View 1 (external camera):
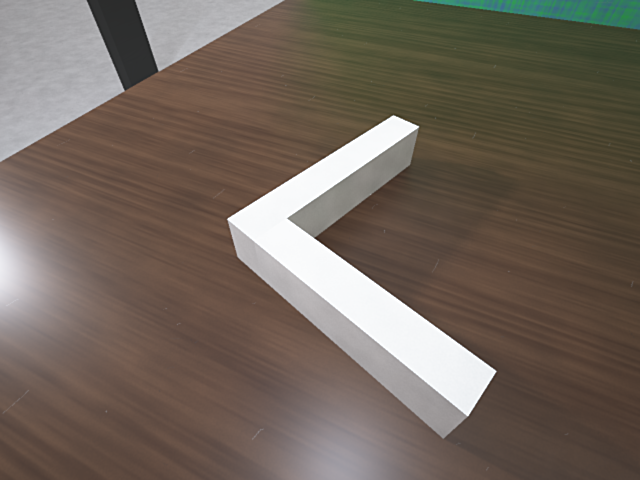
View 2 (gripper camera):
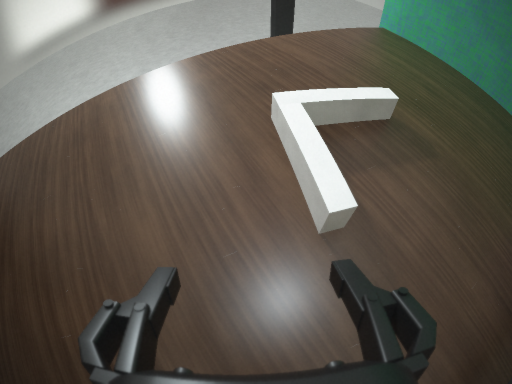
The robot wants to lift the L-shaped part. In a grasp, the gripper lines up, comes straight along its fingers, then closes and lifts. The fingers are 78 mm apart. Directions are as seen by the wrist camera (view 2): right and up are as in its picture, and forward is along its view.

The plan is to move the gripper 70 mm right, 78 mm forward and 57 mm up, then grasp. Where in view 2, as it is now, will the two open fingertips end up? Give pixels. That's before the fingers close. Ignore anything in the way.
(293, 175) and (378, 173)

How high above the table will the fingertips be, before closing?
21 mm

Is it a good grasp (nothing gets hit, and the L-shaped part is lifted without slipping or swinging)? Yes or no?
Yes

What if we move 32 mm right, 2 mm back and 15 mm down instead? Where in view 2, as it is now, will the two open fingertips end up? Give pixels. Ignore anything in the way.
(240, 307) and (381, 291)

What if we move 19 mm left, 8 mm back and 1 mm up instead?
(139, 277) and (296, 276)
